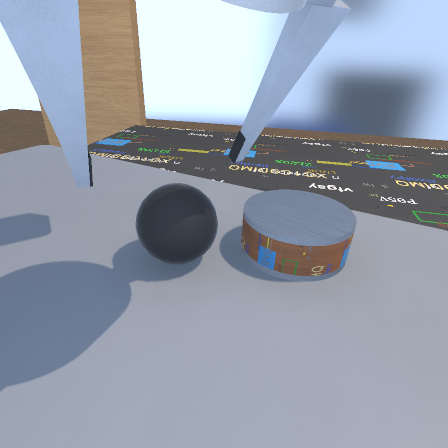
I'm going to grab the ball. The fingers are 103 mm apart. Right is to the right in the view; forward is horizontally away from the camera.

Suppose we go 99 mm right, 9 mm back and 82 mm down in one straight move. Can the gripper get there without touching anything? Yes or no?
No
